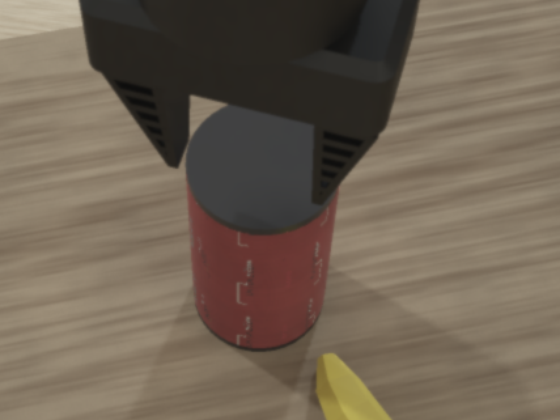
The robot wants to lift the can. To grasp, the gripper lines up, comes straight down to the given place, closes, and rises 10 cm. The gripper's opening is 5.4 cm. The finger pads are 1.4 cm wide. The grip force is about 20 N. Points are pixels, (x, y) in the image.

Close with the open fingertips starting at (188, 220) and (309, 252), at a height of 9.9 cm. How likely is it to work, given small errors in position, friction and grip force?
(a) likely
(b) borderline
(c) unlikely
c
